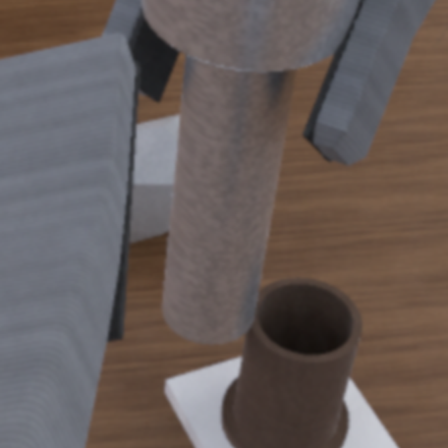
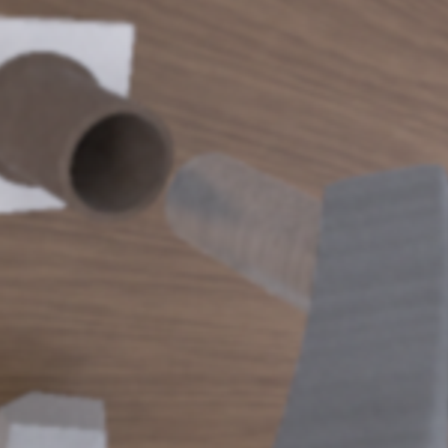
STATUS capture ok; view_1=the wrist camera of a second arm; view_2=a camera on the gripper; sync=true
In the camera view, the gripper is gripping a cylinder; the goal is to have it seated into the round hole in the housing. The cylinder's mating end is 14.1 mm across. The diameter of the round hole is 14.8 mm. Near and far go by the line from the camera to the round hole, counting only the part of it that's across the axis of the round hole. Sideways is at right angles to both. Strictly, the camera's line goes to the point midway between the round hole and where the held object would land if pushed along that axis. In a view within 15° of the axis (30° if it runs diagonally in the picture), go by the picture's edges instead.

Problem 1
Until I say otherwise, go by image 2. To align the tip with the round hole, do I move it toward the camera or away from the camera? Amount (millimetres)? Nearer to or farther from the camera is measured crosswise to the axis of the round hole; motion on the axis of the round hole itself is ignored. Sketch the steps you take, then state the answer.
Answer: Image 2: tip at (201, 194), round hole at (119, 163)
Image 1: tip at (207, 316), round hole at (305, 318)
Let g be the gap along the axis, d the offset away from image 2's camera, and s the offset downward in image 2
s ≈ -1.7 mm
In image 2 it looks 12.6 mm out along the axis: 0.55 g + 0.83 d + 0.01 s = 12.6
In image 1 it looks -2.8 mm out along the axis: 0.68 g - 0.11 d + 0.72 s = -2.8
Solving: g = 0.1 mm, d = 15.1 mm
Answer: toward, 15.1 mm

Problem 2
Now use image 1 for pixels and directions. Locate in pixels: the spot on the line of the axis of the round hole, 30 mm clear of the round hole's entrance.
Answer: (337, 170)

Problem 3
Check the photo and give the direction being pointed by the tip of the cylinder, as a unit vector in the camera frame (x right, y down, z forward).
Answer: [-0.07, 0.70, 0.71]

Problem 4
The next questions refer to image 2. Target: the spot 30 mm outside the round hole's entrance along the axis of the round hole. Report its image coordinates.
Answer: (243, 232)

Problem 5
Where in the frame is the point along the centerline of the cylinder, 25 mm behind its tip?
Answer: (303, 250)

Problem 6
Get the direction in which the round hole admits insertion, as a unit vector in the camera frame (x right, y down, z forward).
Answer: [-0.69, -0.27, 0.67]

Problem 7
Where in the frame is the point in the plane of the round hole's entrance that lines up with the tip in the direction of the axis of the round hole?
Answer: (200, 194)

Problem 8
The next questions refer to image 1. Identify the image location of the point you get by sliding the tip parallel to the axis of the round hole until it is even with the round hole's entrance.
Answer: (207, 316)

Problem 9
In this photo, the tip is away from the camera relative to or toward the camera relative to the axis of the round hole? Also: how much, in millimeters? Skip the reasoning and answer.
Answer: toward, 3.2 mm

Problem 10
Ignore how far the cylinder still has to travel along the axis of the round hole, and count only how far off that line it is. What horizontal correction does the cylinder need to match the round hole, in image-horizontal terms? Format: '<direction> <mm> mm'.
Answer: right 14.8 mm

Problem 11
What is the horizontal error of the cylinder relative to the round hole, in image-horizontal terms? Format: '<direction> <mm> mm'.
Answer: left 14.8 mm
